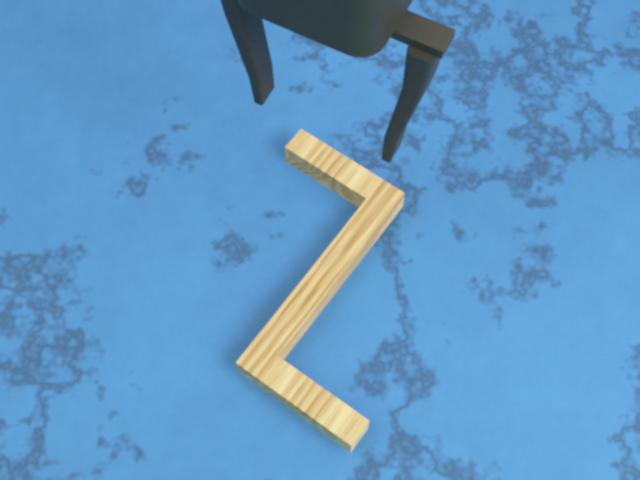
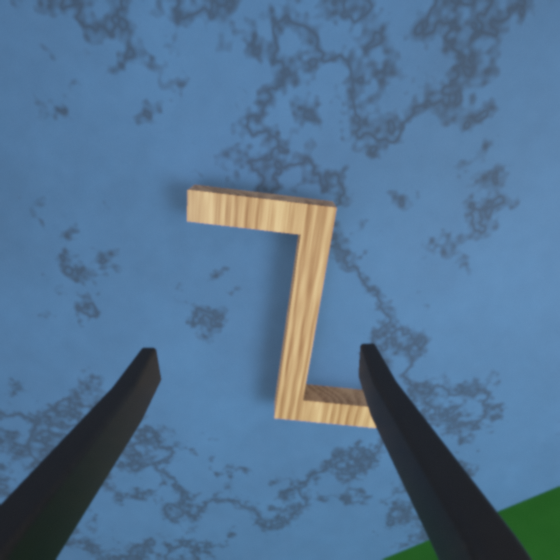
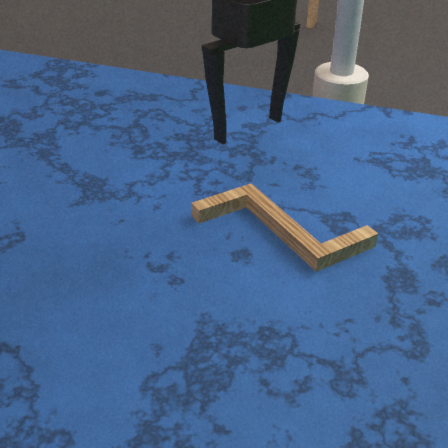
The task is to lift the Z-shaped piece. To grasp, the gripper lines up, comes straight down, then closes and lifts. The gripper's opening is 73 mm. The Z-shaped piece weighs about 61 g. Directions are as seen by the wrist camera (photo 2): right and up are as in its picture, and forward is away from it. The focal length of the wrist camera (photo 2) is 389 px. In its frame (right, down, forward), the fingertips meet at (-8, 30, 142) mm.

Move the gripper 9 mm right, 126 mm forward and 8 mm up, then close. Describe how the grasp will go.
It's held firmly, and lifts cleanly.
